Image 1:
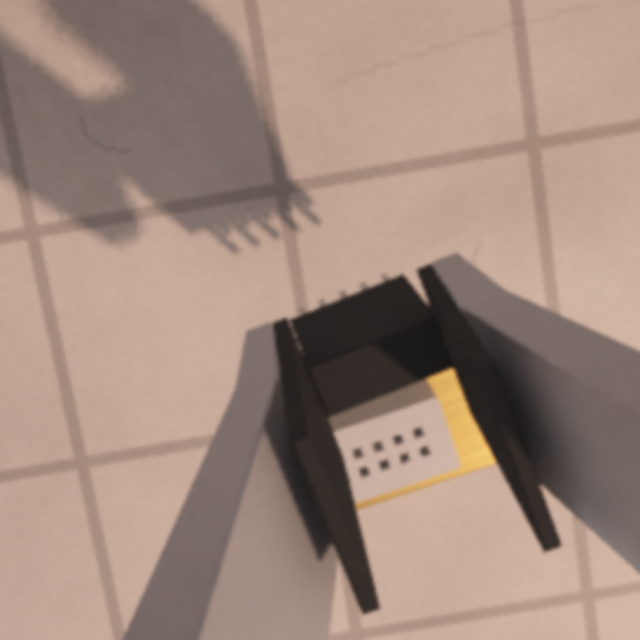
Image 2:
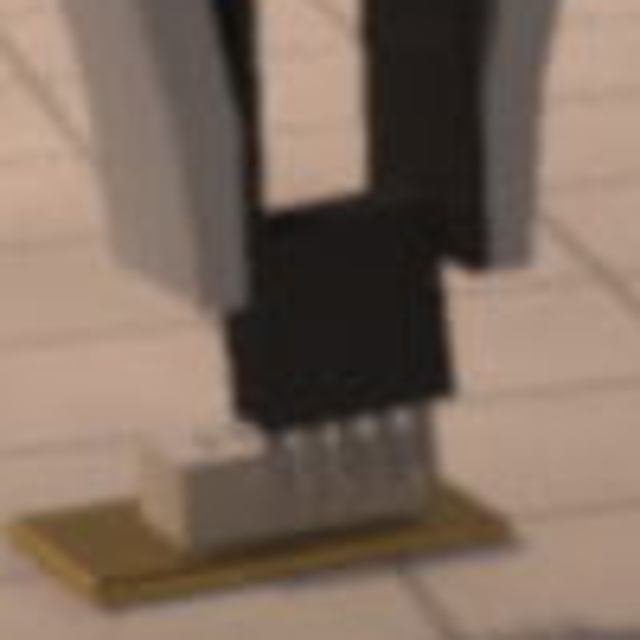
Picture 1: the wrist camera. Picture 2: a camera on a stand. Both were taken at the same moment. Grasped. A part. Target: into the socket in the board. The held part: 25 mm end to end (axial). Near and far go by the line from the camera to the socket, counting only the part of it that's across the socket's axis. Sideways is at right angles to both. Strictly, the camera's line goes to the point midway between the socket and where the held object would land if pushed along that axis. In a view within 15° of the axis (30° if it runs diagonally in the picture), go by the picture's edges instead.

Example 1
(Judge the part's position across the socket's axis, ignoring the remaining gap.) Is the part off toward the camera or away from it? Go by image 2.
toward
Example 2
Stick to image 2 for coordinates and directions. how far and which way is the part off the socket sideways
6.7 mm right
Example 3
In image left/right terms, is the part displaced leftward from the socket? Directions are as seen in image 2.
No
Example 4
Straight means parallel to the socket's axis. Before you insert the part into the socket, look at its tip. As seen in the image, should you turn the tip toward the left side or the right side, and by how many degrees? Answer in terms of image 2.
The left side, 2 degrees
